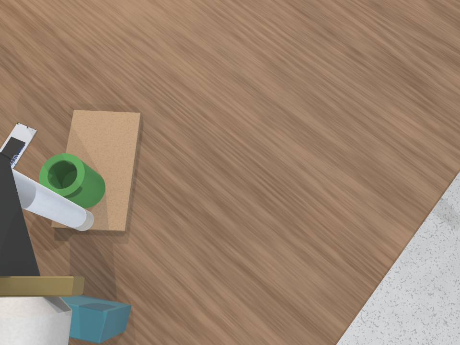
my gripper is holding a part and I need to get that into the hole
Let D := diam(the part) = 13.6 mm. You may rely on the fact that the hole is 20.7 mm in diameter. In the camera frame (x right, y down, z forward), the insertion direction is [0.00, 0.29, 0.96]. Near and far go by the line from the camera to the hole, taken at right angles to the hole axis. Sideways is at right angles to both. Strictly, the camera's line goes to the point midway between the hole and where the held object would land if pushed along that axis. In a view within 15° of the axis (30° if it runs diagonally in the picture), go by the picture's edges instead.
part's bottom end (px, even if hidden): (84, 220)
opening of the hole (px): (61, 174)
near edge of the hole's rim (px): (74, 180)
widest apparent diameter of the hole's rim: 31 px
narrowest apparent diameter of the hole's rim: 26 px
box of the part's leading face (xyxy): [75, 212, 93, 229]
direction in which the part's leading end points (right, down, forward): [0.00, 0.32, 0.95]
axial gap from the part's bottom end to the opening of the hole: 7.8 mm
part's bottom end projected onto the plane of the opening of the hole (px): (88, 222)
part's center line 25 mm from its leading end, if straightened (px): (66, 214)

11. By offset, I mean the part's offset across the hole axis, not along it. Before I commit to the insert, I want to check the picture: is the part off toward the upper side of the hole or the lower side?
It's off toward the lower side in the picture.

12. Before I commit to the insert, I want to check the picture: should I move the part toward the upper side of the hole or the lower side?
Move it toward the upper side in the picture.

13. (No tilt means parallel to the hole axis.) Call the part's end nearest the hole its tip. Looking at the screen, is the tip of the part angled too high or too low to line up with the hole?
Too low

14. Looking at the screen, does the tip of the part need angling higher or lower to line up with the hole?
Higher

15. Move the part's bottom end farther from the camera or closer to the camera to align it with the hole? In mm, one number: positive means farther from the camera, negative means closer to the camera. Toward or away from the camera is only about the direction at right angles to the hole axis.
35.6
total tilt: 2°
